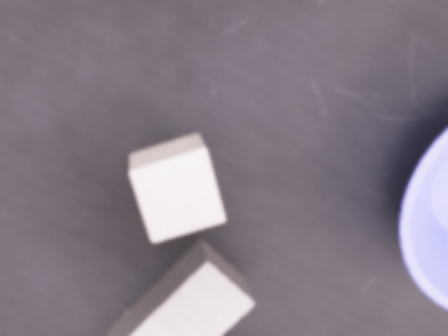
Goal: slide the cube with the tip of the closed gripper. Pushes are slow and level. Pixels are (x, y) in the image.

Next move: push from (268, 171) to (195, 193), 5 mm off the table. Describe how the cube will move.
It slides, and turns clockwise by about 30° (seen from above).

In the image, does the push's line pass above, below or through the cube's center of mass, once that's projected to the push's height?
Below it

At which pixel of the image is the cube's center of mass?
(175, 186)

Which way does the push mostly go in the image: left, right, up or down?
left
